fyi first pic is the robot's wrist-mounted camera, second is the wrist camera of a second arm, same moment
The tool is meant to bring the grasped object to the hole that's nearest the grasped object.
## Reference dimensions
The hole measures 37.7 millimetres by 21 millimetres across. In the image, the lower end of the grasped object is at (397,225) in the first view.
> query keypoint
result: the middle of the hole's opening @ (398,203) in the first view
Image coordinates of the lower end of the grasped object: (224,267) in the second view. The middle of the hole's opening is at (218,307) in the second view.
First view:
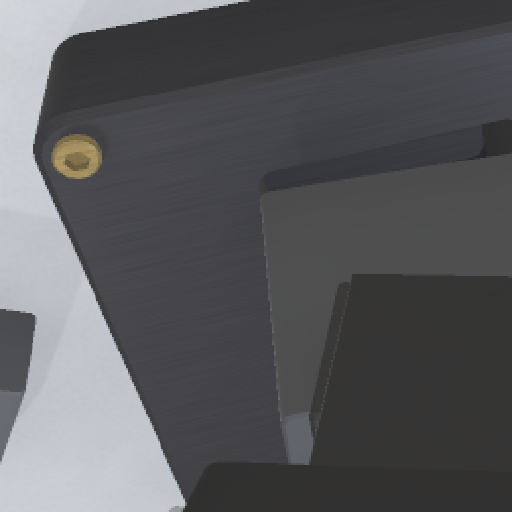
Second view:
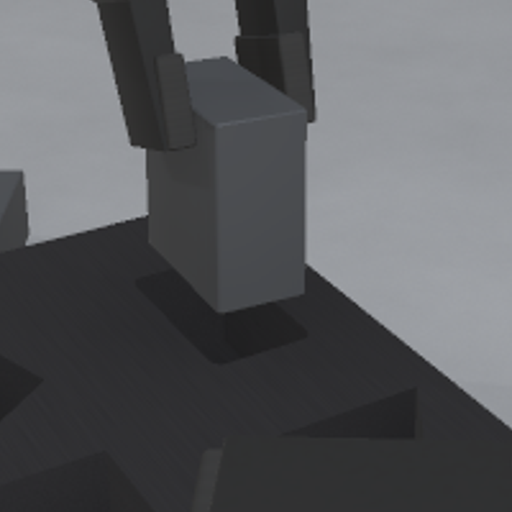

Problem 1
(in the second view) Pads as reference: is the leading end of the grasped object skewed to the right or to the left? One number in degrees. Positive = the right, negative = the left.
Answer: -2
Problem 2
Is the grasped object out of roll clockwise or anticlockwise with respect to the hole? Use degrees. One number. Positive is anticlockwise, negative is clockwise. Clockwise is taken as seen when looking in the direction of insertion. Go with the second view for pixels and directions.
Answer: -3
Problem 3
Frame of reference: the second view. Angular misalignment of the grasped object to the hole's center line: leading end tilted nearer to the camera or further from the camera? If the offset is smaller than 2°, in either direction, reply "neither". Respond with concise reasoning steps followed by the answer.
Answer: If it were straight, the grasped object would be seen about 61° from end-on
It's seen about 64° from end-on
Its rear end leans 64 - 61 = 3° further from the camera, so its leading end points nearer to the camera
Answer: nearer
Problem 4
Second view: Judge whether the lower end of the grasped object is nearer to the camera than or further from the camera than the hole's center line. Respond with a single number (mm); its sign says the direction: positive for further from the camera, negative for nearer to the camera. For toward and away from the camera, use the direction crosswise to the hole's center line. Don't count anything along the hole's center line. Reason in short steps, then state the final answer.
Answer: The second view: leading end at (224,267), hole at (218,307)
The first view: leading end at (397,225), hole at (398,203)
Let g be the gap along the axis, d the offset away from the second view's camera, and s the offset to the right in the second view
s ≈ 1.4 mm
In the second view it looks 7.7 mm out along the axis: 0.86 g + 0.51 d = 7.7
In the first view it looks 2.8 mm out along the axis: 0.63 g - 0.46 d - 0.62 s = 2.8
Solving: g = 7.6 mm, d = 2.4 mm
Answer: 2.4
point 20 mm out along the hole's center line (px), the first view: (433,297)
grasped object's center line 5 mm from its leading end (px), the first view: (404,248)
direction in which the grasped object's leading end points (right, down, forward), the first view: [-0.21, -0.53, 0.83]
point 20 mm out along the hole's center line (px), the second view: (215,217)
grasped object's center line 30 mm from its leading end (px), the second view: (222,125)
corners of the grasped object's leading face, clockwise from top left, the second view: (147,242), (229,225), (307,294), (218,315)
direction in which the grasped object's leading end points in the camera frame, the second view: [-0.02, 0.92, 0.39]
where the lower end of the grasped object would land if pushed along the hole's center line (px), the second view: (225,300)
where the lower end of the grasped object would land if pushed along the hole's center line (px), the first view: (386,193)
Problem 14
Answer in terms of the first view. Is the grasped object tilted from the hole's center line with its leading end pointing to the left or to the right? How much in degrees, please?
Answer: right, 2°
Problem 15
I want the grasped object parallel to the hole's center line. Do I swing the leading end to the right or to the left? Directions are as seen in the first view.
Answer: left
